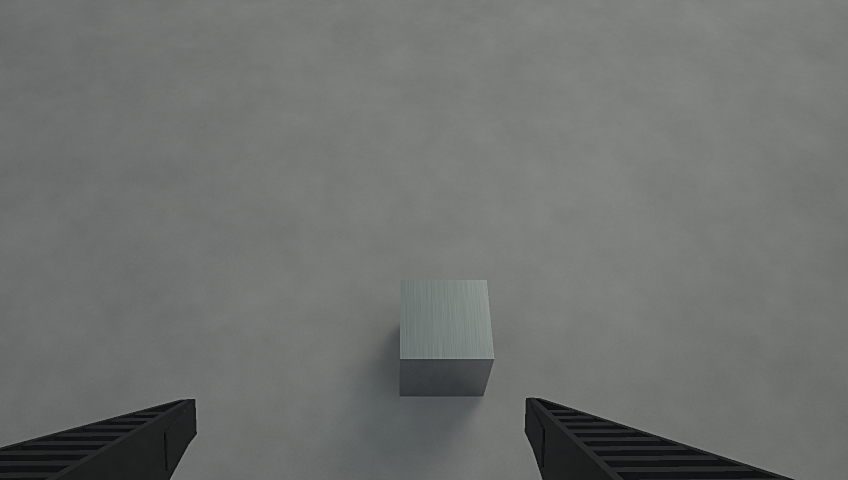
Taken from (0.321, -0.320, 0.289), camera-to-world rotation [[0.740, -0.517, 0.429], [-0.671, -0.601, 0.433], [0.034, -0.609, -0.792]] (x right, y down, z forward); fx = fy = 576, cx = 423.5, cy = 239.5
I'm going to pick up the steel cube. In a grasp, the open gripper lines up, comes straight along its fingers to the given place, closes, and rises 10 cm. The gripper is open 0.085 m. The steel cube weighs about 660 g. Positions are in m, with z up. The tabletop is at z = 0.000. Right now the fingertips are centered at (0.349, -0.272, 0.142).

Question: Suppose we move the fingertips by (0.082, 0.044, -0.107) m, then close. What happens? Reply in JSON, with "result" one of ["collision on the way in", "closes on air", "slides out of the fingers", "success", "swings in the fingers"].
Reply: {"result": "success"}

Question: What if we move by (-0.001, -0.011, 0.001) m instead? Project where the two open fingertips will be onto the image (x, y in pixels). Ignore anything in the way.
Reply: (214, 450) and (556, 448)

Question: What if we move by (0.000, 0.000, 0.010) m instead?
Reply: (184, 400) and (532, 399)

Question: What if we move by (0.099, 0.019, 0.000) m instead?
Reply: (429, 190) and (671, 192)

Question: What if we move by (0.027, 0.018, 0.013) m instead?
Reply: (239, 286) and (549, 287)

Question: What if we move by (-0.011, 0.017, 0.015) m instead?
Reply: (104, 371) and (456, 370)

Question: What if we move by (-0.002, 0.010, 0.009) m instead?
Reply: (159, 379) and (498, 378)

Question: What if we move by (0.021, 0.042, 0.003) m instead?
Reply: (188, 264) and (471, 265)
